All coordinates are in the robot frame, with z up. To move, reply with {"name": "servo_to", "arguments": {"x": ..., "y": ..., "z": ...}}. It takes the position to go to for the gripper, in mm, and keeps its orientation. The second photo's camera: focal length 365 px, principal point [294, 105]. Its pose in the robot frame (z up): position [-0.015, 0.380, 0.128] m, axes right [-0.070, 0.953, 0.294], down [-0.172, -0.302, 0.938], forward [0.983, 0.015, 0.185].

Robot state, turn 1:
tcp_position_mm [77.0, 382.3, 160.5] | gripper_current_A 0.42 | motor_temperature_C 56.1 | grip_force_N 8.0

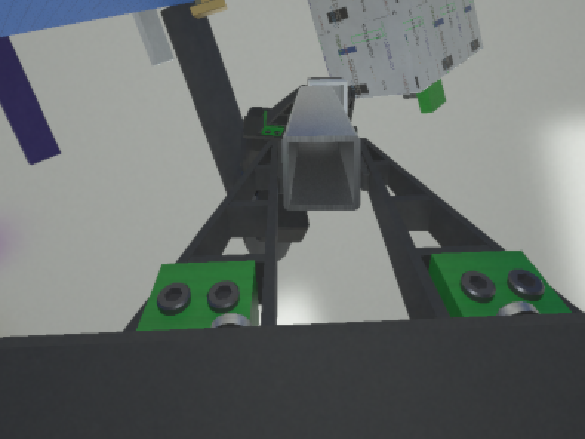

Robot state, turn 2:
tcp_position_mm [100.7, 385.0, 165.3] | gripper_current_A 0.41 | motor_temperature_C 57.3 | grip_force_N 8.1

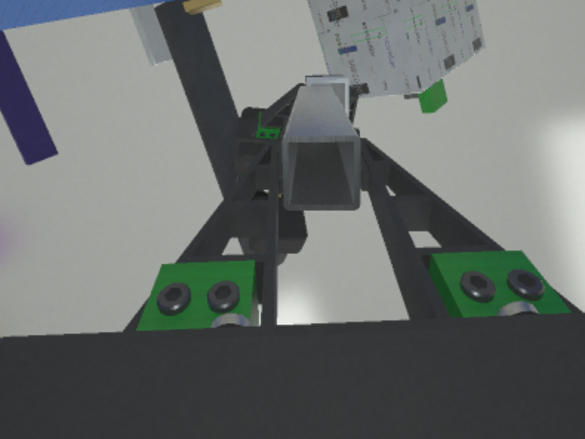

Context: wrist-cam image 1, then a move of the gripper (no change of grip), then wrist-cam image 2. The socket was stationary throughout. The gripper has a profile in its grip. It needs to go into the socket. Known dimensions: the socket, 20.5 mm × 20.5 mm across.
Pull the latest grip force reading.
8.1 N

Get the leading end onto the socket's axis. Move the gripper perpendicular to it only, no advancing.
{"name": "servo_to", "arguments": {"x": 100.1, "y": 392.4, "z": 166.6}}
